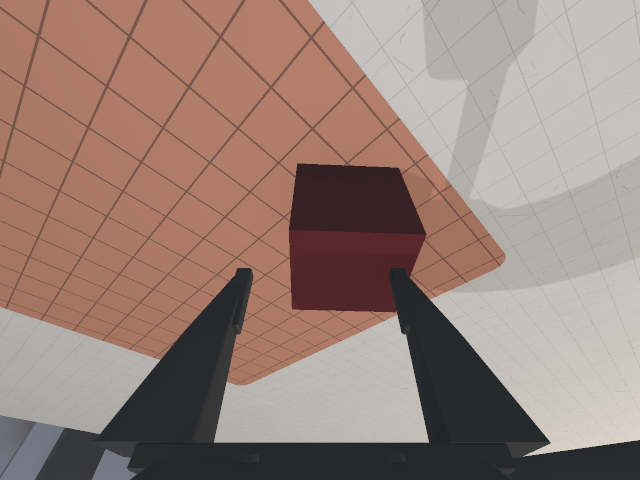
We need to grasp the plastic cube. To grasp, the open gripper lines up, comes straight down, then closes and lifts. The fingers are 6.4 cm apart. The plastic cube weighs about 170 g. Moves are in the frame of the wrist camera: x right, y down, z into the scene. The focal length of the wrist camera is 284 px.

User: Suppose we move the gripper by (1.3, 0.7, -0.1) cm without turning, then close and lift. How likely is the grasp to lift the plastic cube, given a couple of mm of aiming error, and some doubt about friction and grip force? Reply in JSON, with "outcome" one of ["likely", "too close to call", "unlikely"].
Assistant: {"outcome": "unlikely"}

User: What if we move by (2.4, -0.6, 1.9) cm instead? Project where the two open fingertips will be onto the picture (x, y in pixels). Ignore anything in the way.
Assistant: (305, 256) and (425, 256)

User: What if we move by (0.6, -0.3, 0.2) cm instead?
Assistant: (266, 266) and (400, 265)
